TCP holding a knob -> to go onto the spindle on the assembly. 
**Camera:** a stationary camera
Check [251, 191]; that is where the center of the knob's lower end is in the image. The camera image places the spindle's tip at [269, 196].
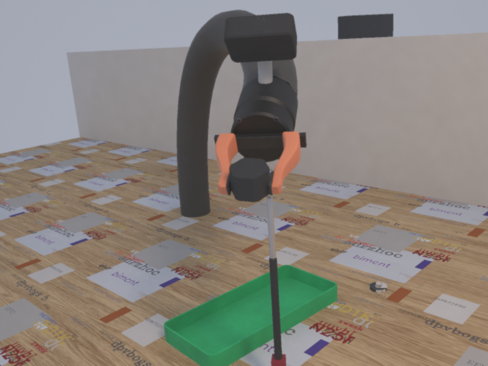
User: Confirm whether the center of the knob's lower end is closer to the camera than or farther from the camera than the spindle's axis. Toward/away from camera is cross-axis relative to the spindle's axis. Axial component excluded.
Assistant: closer

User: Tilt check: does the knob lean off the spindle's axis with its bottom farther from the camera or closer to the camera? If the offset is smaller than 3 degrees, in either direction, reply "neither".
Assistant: farther

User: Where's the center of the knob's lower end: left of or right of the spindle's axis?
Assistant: left

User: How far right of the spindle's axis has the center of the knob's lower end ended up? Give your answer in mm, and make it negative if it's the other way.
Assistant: -15.7
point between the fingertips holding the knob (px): [249, 190]
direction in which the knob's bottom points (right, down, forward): [0.07, 0.83, 0.56]
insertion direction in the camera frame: [0.07, 0.96, 0.28]
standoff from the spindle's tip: 9.9 mm
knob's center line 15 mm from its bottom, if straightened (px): [249, 174]
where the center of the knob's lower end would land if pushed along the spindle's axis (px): [251, 202]
